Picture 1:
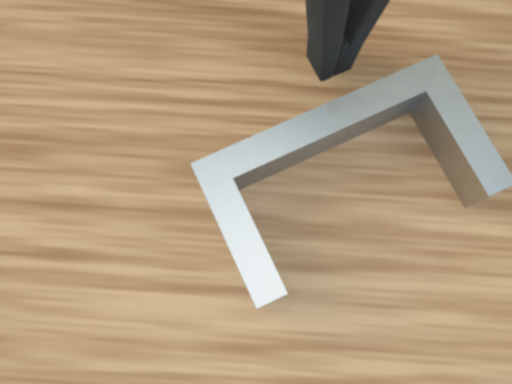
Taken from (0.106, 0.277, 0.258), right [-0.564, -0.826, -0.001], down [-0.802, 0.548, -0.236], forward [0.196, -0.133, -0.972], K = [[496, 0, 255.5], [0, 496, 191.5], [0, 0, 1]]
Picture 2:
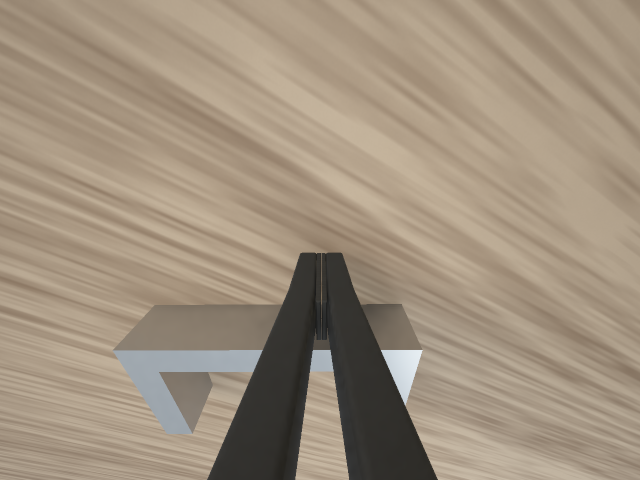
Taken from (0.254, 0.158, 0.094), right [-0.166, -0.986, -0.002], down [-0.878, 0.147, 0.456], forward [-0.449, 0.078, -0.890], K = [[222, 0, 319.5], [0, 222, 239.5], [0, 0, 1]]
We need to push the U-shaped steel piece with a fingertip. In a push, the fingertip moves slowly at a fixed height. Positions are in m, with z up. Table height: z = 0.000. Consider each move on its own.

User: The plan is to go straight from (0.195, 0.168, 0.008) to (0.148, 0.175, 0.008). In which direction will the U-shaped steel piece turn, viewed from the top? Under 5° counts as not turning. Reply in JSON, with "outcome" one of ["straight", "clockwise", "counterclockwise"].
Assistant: {"outcome": "clockwise"}

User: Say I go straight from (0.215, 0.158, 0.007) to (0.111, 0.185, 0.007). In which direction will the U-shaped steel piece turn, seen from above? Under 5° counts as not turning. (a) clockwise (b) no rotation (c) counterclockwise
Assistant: a

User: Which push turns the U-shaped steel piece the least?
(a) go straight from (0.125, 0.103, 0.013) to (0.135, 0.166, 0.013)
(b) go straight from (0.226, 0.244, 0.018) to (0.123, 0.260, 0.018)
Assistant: (a)

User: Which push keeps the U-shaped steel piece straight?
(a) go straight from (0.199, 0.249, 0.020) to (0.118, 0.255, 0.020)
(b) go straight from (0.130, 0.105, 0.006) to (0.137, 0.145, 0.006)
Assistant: (b)

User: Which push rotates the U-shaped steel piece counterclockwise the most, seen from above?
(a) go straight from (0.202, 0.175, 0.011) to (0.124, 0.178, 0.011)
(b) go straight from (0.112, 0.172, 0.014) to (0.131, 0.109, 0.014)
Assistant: (b)

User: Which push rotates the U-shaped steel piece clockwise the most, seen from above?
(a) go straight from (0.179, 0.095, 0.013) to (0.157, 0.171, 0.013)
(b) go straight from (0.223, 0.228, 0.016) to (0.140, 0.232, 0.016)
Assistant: (a)
